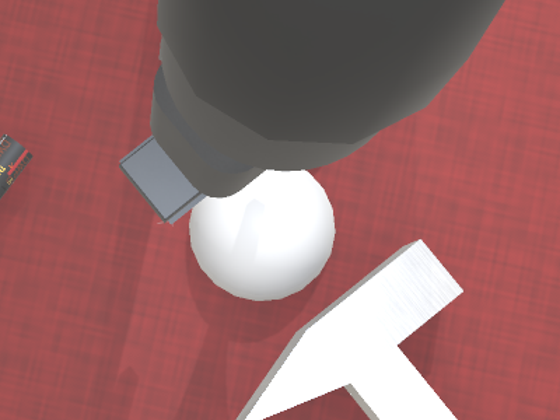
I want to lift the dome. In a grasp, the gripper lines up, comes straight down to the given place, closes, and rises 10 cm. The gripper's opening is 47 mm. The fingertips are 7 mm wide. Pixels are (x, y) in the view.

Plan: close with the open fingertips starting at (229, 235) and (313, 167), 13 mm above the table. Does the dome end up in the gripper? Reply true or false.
false
